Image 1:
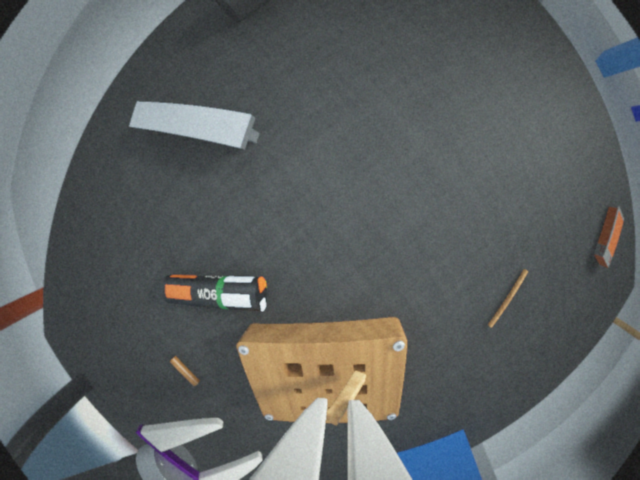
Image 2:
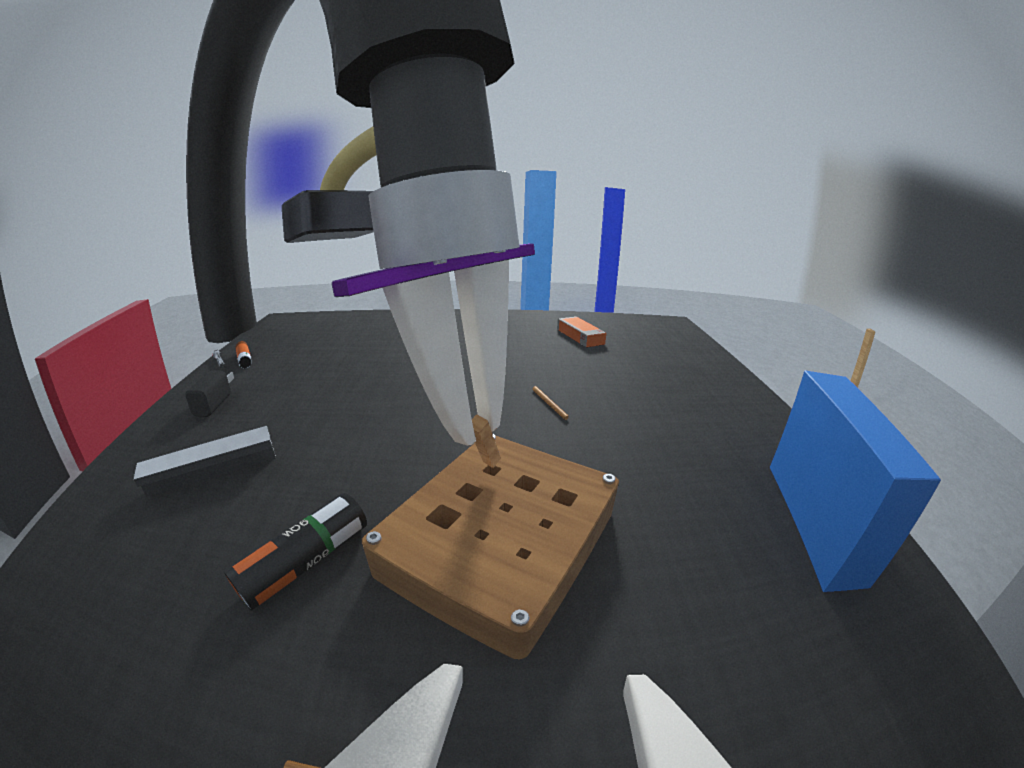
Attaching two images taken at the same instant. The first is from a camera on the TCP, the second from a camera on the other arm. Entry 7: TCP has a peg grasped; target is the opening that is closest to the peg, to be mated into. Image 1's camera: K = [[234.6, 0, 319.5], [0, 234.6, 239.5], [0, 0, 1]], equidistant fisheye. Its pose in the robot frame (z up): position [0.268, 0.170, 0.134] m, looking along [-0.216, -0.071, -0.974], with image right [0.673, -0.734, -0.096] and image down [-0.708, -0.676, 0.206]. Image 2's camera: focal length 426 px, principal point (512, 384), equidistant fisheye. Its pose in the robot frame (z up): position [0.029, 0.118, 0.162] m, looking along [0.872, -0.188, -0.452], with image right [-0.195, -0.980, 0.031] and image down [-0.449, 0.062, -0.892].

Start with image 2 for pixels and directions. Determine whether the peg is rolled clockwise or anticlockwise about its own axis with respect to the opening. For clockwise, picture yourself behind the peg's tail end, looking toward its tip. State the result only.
Clockwise
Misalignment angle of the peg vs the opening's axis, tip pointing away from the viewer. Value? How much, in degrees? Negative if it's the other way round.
+25
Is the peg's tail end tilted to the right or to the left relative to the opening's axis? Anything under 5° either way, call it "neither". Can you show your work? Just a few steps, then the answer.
Tip at (491, 459)
30 mm back along its center line: (479, 428)
If it were straight, that would be at (492, 409)
The difference has a component of 12.1 px to the left
At about 2.15 px/mm, that's 12.1 / 2.15 = 5.6 mm
Its tail end leans asin(5.6 / 30) = 11° that way, so its tip points to the right
Answer: Left
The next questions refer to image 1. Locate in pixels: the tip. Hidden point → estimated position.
(359, 376)
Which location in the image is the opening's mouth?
(359, 368)
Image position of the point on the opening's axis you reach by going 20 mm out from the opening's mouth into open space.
(360, 392)
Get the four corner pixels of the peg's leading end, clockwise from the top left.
(354, 370), (365, 374), (364, 381), (353, 377)
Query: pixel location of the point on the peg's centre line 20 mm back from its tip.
(344, 400)
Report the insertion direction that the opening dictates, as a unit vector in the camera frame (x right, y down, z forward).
[0.10, -0.21, 0.97]
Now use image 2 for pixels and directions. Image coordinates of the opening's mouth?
(491, 469)
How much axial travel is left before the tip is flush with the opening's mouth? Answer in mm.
6.7 mm
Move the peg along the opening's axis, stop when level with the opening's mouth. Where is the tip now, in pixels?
(491, 469)
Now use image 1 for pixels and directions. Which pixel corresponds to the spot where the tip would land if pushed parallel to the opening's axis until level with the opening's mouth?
(359, 368)
